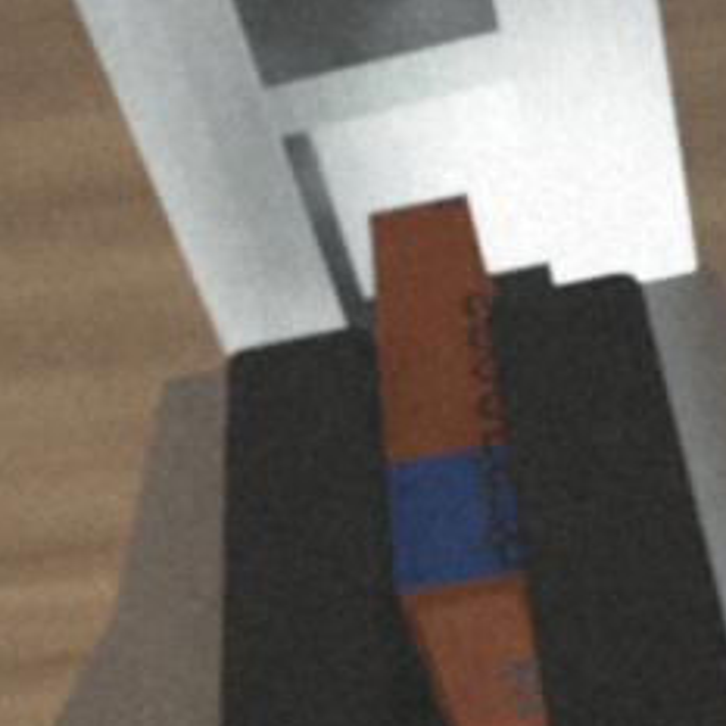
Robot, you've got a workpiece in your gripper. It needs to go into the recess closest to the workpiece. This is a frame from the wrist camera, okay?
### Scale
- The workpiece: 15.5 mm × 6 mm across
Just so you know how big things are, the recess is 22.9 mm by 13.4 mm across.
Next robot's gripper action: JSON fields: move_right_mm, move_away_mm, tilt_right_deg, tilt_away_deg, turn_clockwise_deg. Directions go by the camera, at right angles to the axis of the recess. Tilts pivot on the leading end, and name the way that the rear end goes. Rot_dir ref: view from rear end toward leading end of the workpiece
{"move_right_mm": -0.2, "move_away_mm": -2.4, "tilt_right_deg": 0, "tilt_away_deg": 0, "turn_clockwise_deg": 0}
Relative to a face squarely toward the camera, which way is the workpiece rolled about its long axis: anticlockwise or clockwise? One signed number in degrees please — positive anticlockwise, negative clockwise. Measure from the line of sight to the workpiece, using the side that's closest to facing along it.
7
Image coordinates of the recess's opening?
(436, 257)
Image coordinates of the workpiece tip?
(444, 288)
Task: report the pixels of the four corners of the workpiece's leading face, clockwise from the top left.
(380, 211), (458, 193), (502, 358), (431, 373)
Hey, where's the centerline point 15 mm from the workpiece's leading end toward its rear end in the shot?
(466, 472)
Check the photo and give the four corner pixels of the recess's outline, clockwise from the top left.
(279, 136), (512, 81), (575, 364), (373, 404)
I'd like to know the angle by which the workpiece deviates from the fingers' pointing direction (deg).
0°
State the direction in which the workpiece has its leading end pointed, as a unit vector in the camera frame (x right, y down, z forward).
[0.00, -0.69, 0.72]
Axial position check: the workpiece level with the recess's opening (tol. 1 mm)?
yes
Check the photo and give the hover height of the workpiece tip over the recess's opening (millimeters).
0.2 mm
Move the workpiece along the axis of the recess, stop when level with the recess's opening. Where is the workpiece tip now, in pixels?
(443, 286)
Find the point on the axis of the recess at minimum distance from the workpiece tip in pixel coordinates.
(437, 259)
